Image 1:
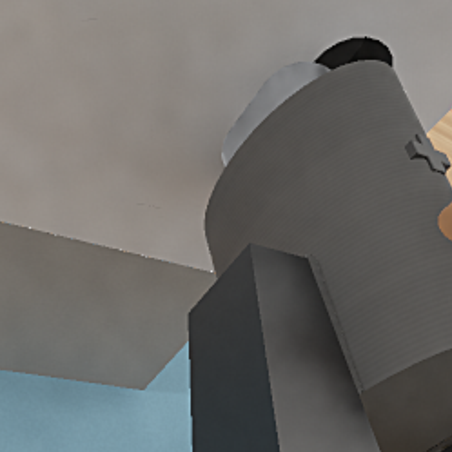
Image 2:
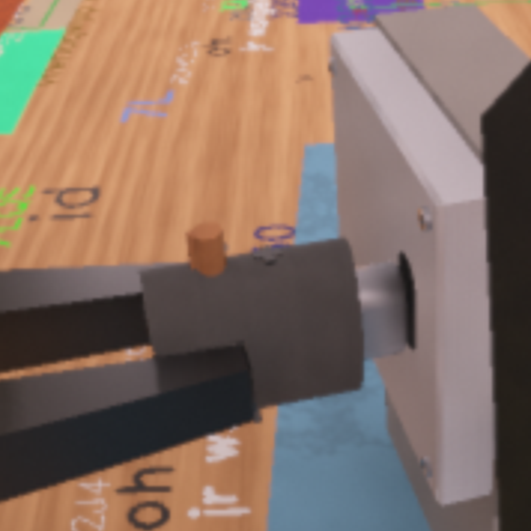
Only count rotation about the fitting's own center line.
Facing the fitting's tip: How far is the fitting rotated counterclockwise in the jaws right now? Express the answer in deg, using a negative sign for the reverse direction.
0
